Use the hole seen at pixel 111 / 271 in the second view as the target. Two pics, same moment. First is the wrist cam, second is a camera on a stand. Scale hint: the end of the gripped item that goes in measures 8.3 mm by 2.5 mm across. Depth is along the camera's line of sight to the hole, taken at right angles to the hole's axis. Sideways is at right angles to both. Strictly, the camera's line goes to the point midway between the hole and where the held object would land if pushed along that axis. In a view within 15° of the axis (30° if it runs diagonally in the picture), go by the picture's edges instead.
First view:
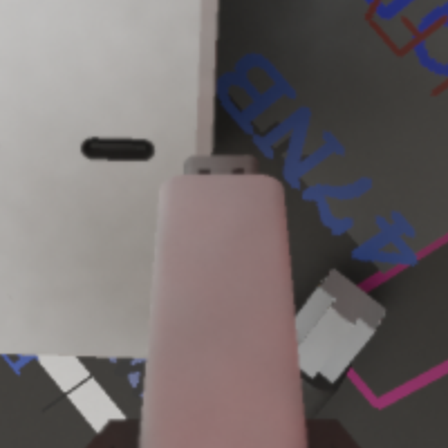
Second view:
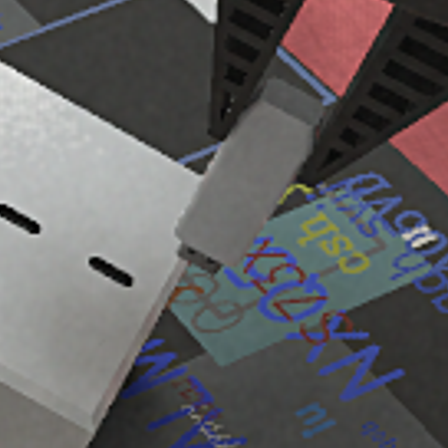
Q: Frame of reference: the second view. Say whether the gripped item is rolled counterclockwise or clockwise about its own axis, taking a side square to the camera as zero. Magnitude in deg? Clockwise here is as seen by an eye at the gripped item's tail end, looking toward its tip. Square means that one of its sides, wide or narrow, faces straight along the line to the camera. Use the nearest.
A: 4° counterclockwise
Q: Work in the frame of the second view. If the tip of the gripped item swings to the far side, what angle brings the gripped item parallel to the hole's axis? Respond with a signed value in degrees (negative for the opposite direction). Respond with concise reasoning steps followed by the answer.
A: Tip at [197, 261]
30 mm back along its center line: [256, 163]
If it were straight, that would be at [261, 152]
The difference has a component of 11.0 px to the near side
At about 4.13 px/mm, that's 11.0 / 4.13 = 2.7 mm
Its tail end leans asin(2.7 / 30) = 5° that way, so its tip points to the far side
Answer: -5
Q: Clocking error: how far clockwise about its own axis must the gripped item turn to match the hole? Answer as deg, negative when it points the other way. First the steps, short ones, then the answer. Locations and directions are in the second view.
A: Across its tip, its midline runs from [176, 250] to [217, 272]
Matched to the hole, that would run from [176, 249] to [217, 273]
So it's rolled about 2° counterclockwise
Answer: 2
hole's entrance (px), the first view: [117, 149]
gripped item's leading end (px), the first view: [221, 163]
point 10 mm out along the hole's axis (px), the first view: [110, 193]
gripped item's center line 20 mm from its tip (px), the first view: [222, 286]
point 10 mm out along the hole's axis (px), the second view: [129, 237]
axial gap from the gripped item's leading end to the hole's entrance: 9.0 mm
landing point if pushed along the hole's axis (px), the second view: [179, 291]
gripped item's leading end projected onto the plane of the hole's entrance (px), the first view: [221, 124]
